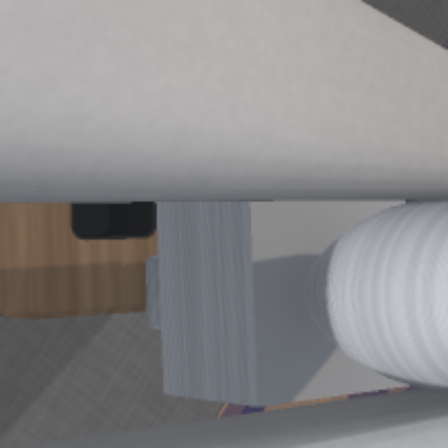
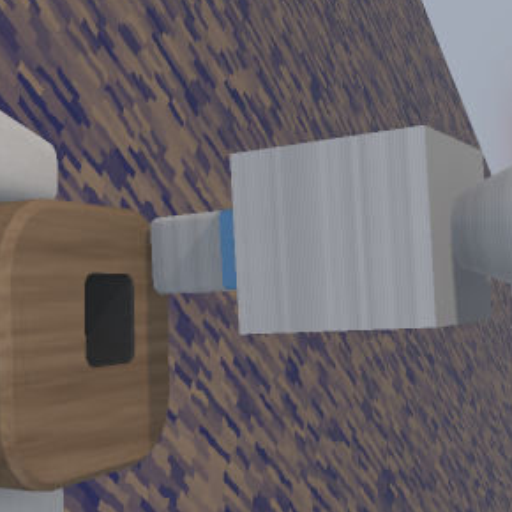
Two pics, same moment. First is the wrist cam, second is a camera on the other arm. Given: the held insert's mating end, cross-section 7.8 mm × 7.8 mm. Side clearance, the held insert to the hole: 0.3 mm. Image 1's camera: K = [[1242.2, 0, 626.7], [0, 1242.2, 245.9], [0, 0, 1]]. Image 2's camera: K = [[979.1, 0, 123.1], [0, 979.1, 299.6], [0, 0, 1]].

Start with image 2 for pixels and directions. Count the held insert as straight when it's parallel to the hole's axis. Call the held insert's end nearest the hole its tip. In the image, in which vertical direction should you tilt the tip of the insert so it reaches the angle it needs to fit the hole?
Up
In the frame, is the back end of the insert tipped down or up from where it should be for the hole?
up
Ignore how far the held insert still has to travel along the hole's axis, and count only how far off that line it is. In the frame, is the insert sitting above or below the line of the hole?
Above
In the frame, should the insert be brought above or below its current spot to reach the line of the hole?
Below
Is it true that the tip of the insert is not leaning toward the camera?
Yes
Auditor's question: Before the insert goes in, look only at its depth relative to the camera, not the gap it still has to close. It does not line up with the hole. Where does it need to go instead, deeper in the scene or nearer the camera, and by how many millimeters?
Nearer the camera, 10 mm
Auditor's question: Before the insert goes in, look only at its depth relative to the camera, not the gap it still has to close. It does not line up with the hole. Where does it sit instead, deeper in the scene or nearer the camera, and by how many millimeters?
Deeper in the scene, 10 mm
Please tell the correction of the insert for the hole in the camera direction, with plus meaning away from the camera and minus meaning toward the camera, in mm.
-10 mm
